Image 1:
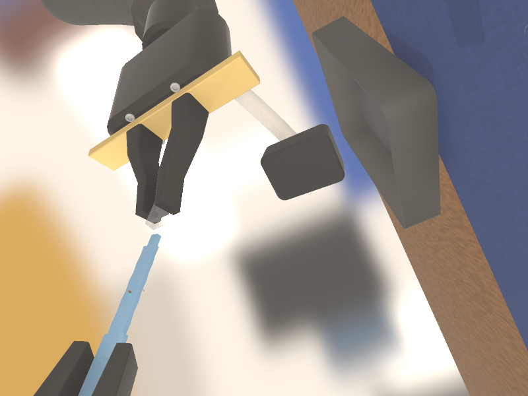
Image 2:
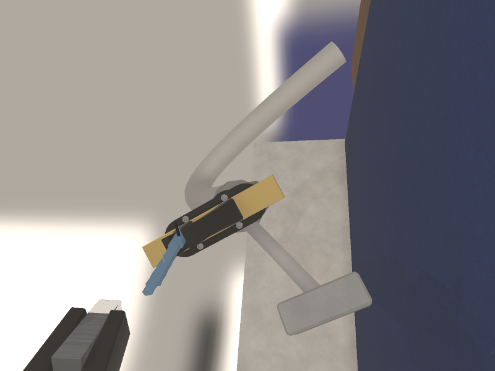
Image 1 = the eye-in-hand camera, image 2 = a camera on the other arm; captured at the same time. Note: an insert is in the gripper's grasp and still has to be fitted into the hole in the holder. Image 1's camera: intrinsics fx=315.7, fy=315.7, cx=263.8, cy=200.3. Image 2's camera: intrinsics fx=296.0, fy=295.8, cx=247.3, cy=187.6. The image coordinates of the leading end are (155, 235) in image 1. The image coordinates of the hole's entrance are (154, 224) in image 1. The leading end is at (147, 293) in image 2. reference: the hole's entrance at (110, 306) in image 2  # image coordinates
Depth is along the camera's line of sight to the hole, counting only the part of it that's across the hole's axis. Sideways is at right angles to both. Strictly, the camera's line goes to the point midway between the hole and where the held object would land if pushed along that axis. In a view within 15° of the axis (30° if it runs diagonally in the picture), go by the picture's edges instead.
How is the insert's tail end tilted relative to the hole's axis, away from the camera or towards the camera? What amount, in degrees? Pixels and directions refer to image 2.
0 deg
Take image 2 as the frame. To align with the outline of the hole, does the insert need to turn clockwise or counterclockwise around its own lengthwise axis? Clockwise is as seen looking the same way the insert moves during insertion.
counterclockwise
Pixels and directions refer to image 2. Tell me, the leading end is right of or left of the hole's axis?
right
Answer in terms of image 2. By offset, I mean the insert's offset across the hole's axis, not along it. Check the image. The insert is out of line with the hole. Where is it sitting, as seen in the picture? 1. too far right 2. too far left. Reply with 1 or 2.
1
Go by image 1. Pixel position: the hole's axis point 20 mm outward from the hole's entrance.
(139, 261)
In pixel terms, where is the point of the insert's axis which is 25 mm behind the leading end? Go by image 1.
(133, 291)
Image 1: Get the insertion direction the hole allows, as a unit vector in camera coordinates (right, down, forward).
[0.04, -0.67, 0.74]
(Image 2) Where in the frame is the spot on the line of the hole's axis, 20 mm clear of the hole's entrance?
(134, 274)
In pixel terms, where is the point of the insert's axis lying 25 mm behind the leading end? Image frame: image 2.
(166, 260)
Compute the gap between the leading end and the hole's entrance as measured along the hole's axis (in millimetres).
11.9
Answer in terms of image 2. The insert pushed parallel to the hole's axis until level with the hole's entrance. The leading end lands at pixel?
(135, 314)
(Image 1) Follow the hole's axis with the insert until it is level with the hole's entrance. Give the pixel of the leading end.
(164, 214)
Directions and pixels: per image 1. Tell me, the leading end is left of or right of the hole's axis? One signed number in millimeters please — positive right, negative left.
2.0
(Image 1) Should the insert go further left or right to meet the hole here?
left
